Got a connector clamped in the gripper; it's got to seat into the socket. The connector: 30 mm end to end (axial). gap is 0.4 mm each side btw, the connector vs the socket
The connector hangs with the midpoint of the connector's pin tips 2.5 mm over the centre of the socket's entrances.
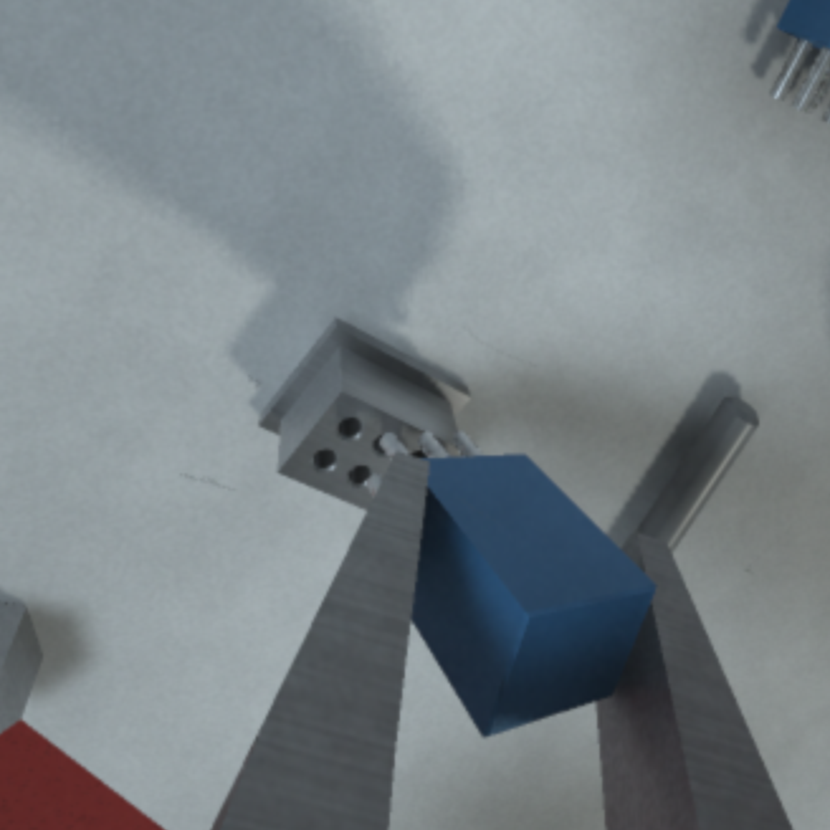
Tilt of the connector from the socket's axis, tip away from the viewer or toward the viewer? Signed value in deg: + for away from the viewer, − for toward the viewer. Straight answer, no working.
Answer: 1

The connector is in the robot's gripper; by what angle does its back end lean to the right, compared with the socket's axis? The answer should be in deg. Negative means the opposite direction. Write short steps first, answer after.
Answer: Tip at (418, 459)
30 mm back along its center line: (574, 655)
If it were straight, that would be at (461, 717)
The difference has a component of 123.9 px to the right
At about 11.78 px/mm, that's 123.9 / 11.78 = 10.5 mm
Its back end leans asin(10.5 / 30) = 20° that way, so its tip points to the left
=> 20

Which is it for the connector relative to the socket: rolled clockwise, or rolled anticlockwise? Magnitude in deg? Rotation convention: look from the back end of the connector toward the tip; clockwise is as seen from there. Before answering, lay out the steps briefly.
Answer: Across its tip, its midline runs from (409, 484) to (426, 433)
Matched to the socket, that would run from (403, 483) to (432, 434)
So it's rolled about 16° anticlockwise
=> Anticlockwise, 16°

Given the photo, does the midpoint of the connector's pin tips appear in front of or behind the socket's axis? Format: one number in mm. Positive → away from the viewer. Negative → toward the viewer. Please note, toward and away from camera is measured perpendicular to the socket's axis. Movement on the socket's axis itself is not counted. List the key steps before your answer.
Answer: Tip at (418, 459), socket at (372, 461)
Gap along the axis ≈ 2.5 mm
Pushed straight in, it lands at (415, 444)
Its miss has a component of 7.2 px toward the viewer
Scale that way ≈ 6.61 px/mm
Offset = 7.2 / 6.61 = 1.1 mm
=> -1.1

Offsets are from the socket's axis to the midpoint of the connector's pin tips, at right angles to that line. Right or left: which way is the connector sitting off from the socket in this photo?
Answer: right

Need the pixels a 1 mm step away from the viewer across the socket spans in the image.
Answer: 6.6

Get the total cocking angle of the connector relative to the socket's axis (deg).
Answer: 21°
